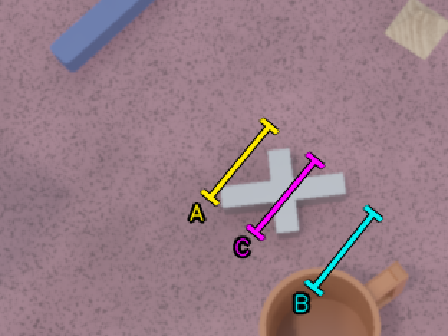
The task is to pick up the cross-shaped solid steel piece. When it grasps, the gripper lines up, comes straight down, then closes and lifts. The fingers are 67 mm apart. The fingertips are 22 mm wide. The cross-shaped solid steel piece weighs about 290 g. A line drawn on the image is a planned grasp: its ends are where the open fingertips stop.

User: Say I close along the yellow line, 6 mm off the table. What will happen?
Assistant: It slips out as the fingers close.
